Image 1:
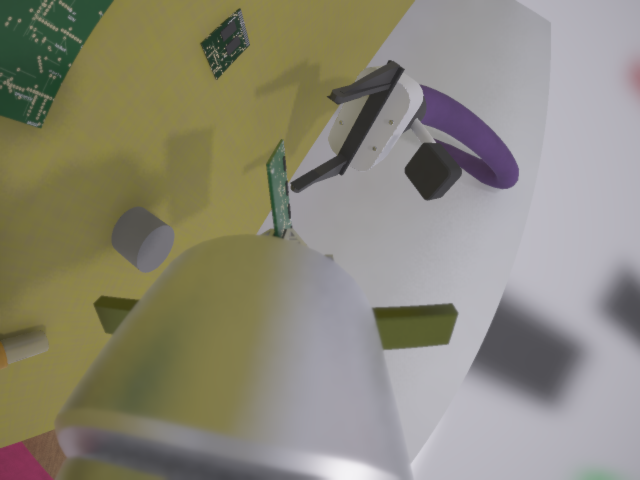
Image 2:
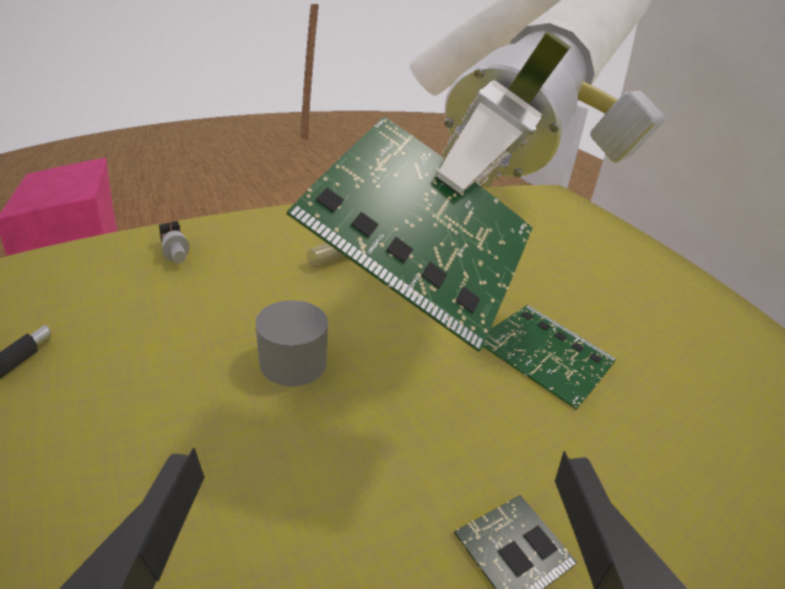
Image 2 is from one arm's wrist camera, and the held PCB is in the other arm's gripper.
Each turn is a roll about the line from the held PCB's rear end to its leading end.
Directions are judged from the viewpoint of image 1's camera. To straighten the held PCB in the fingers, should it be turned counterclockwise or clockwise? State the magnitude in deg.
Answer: Clockwise, 4°

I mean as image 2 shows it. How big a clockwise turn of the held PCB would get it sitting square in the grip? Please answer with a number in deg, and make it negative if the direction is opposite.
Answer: -4

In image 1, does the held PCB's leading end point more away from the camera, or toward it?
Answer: Away

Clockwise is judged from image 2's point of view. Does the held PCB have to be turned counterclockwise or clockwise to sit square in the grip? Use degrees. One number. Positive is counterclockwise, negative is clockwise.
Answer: 4

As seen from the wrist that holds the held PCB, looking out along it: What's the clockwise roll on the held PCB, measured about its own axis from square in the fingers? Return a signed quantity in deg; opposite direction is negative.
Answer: -4
